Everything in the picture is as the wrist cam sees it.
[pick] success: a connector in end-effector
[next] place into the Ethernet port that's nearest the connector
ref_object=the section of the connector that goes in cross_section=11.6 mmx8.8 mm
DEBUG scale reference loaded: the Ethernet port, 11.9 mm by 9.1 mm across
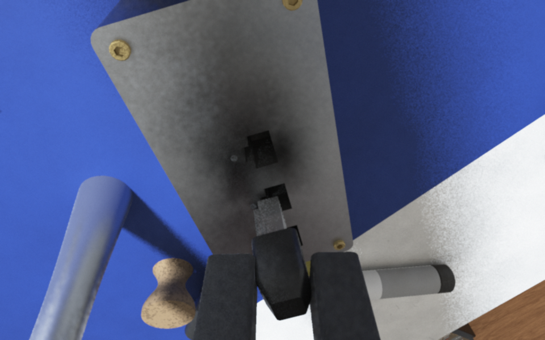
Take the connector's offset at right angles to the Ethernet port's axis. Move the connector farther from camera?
No

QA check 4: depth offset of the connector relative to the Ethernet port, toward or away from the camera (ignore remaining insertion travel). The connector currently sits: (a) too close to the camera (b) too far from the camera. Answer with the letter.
b

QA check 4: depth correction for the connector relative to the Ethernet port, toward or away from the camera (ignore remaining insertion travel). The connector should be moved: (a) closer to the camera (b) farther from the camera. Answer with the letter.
a

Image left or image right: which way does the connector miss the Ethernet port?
Image left
